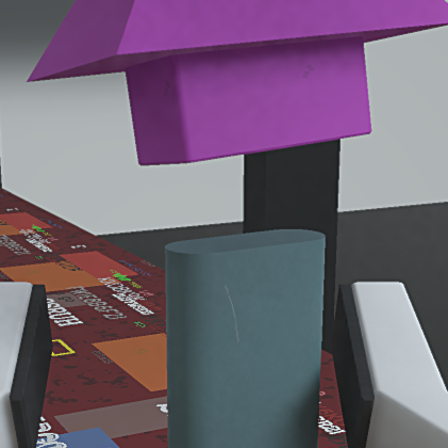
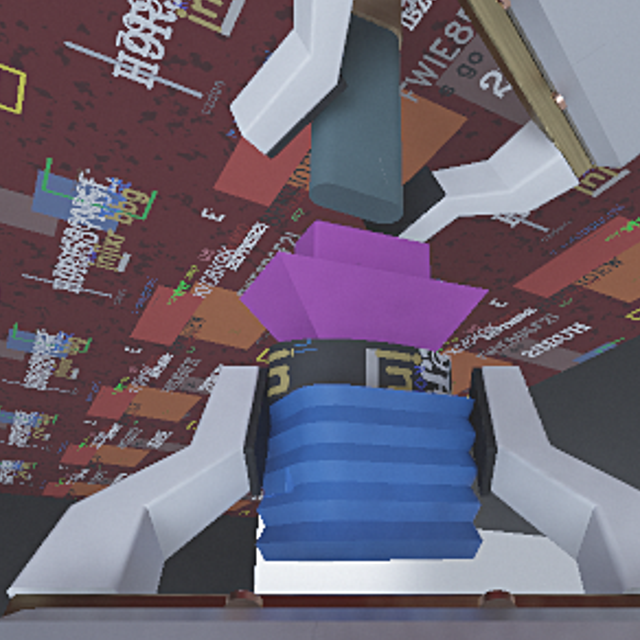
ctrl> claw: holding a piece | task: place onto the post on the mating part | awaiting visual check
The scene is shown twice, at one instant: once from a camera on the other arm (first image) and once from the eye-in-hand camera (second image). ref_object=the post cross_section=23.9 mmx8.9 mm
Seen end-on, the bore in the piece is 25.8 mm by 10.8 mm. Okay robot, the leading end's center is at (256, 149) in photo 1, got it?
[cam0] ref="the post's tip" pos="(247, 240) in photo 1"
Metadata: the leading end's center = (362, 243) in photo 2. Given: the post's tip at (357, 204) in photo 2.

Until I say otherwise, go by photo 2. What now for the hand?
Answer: Swing the piece's back end 8° closer to the camera, pivoting on its leading end. Shift the piece 1.3 mm left and 2.1 mm farther from the camera. Then slide it straight on.

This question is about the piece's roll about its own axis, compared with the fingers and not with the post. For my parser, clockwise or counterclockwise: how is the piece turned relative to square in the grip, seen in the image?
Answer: clockwise

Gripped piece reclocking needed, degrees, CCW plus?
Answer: +26°
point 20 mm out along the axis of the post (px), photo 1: (248, 88)
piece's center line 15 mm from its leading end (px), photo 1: (242, 30)
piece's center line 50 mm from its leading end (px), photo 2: (364, 461)
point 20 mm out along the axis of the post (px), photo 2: (356, 277)
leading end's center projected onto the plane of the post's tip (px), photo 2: (362, 199)
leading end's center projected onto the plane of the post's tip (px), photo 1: (255, 244)
